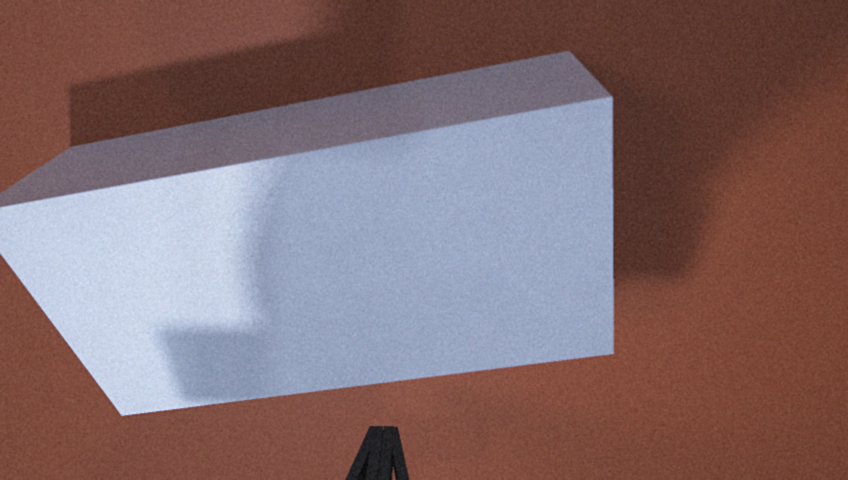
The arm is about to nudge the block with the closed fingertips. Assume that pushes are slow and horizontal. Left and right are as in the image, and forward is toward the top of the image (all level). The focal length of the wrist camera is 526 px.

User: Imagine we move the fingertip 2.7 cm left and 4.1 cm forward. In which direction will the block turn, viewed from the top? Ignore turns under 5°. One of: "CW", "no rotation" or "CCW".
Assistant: CW

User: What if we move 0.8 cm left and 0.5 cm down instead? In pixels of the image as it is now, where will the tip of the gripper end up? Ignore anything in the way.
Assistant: [351, 412]
